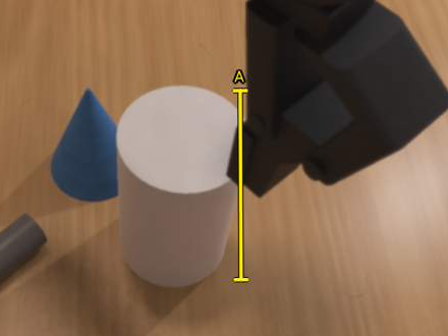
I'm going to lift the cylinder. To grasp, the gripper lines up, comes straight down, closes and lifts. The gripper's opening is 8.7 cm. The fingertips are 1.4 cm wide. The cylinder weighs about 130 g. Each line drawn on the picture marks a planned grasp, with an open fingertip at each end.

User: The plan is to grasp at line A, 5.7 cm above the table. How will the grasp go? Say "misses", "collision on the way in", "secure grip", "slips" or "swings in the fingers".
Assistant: slips
